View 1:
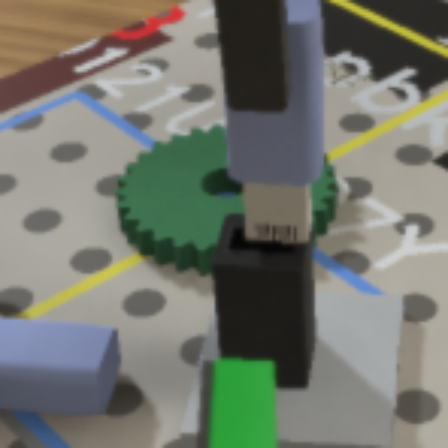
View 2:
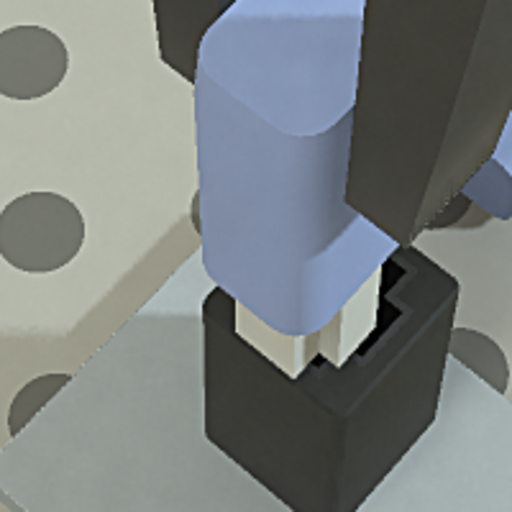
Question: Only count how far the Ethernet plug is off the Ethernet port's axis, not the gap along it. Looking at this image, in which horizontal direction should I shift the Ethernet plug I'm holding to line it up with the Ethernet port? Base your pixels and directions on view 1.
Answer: To the left.

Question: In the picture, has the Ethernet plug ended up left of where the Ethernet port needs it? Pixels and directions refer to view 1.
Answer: No

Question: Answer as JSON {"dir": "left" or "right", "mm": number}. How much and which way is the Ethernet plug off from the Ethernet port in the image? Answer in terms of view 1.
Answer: {"dir": "right", "mm": 3.3}
